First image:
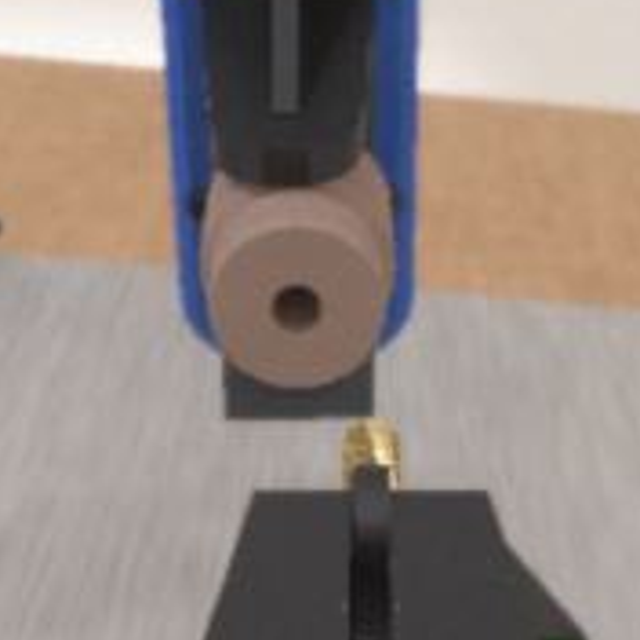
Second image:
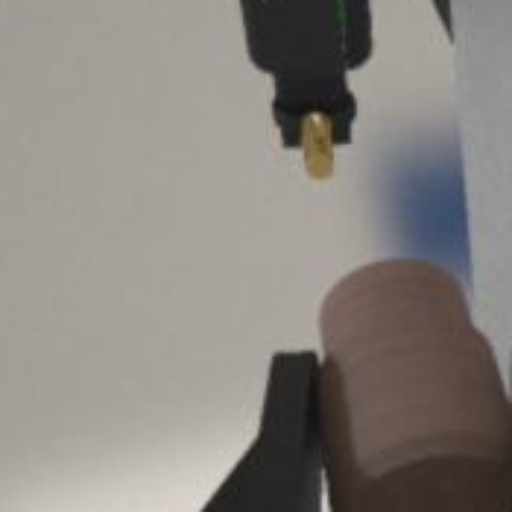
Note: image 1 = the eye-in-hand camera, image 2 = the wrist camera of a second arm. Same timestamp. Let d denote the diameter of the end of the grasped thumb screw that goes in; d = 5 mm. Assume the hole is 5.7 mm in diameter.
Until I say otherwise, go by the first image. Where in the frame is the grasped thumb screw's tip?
(370, 442)
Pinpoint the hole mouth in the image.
(296, 308)
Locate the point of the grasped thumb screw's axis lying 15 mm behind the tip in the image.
(370, 535)
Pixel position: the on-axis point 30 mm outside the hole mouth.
(294, 434)
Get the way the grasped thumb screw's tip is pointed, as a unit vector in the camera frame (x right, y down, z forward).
[0.00, -0.53, 0.85]
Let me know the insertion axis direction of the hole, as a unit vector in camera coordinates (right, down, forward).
[-0.03, -0.50, 0.87]
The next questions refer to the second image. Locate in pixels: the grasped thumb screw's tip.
(319, 168)
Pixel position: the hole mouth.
(393, 313)
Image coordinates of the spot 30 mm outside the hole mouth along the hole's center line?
(365, 179)
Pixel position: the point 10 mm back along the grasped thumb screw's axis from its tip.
(316, 134)
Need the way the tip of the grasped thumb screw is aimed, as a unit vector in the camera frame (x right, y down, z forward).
[0.17, 0.71, -0.68]
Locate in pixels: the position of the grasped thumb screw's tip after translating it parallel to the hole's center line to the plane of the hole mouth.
(348, 355)
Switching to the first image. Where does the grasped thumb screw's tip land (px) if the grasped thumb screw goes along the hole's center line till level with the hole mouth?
(360, 252)
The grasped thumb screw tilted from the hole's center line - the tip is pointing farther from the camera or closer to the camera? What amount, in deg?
2° closer
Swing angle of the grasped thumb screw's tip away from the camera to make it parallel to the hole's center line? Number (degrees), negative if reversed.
2
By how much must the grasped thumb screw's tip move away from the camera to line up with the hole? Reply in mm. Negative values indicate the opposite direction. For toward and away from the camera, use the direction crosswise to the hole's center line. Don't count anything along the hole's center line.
6.4
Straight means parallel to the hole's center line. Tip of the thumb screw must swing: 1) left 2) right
1
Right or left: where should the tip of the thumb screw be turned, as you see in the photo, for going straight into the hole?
left
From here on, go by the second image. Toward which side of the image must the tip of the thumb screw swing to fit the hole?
Right
